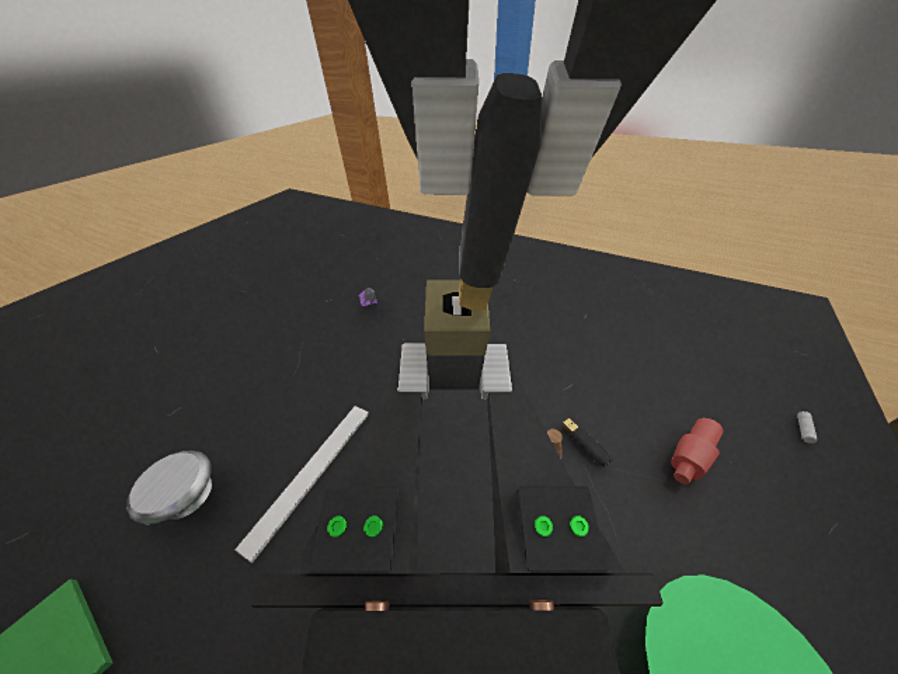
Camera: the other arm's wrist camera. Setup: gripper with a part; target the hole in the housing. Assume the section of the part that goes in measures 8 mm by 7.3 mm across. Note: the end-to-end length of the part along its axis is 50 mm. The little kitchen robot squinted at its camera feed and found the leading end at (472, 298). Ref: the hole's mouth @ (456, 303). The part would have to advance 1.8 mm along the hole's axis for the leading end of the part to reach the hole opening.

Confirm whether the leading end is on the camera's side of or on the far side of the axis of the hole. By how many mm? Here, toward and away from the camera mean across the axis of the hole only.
far side, 0.6 mm
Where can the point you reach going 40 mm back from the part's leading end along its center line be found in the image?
(504, 151)
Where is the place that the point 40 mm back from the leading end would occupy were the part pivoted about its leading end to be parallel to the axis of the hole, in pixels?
(488, 150)
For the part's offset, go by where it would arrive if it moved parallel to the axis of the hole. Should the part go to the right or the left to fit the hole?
It should go to the left.
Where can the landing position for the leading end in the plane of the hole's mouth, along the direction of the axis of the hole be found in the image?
(471, 302)
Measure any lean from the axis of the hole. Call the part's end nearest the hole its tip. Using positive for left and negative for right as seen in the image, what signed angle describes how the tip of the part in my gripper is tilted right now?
4°
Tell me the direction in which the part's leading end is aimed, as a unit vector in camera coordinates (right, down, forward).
[-0.08, 0.54, 0.83]
